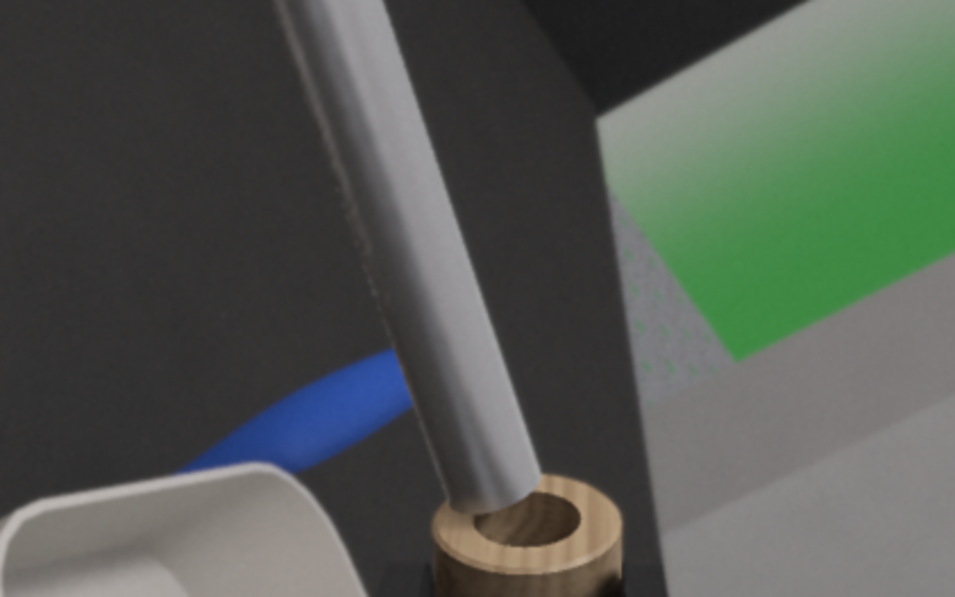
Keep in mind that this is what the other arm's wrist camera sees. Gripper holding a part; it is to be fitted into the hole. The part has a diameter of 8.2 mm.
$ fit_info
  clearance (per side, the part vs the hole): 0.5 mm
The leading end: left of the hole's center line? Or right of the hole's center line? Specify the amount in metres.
left, 0.003 m
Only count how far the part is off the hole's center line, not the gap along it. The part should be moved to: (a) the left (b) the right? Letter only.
b
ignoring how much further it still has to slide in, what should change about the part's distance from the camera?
make it closer
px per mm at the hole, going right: 11.9
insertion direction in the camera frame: [0.00, 0.92, 0.39]
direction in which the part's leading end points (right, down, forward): [0.28, 0.90, 0.34]
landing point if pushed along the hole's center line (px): (495, 505)
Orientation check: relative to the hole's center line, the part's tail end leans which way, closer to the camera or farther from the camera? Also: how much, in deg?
farther, 3 deg
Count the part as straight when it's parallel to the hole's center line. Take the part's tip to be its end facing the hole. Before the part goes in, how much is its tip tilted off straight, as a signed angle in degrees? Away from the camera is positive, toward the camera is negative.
-3°
